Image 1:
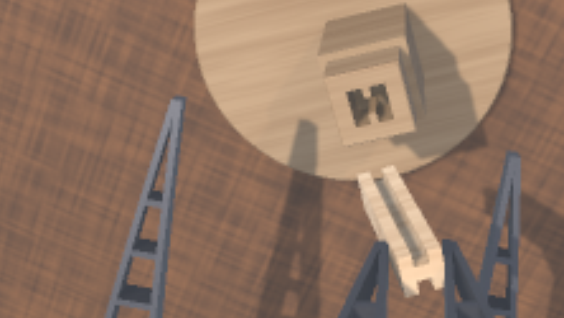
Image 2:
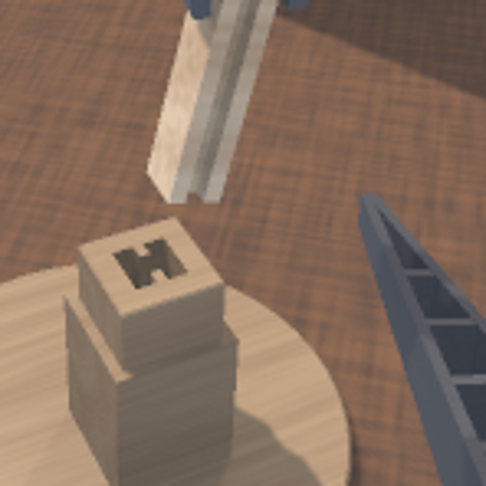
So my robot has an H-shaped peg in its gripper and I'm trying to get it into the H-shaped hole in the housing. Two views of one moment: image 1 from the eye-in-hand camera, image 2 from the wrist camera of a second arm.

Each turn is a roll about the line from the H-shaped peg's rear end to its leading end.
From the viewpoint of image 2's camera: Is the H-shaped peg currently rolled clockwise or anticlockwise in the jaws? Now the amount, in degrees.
Anticlockwise, 10°
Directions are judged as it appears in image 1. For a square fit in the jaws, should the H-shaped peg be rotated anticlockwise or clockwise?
Clockwise
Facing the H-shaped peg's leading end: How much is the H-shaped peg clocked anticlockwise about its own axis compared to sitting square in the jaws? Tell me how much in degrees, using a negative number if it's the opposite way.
-10
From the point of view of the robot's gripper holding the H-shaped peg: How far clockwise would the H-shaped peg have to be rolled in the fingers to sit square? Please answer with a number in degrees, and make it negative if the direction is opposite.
10
